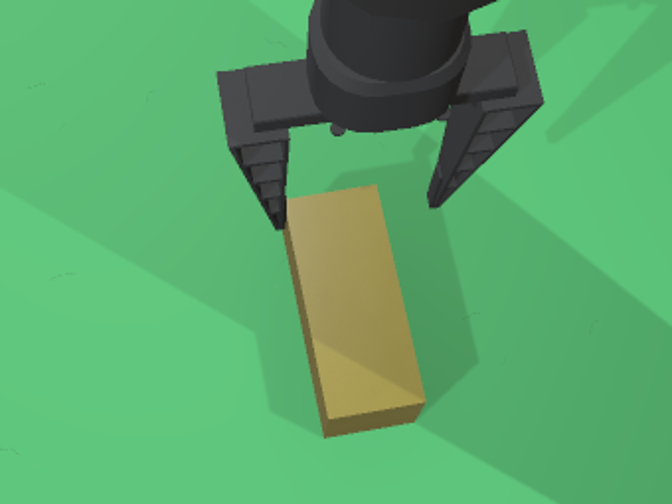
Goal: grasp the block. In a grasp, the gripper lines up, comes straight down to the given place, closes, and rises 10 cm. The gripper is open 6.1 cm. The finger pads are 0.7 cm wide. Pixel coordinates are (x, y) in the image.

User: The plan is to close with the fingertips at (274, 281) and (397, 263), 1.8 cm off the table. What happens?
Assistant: It's held firmly, and lifts cleanly.
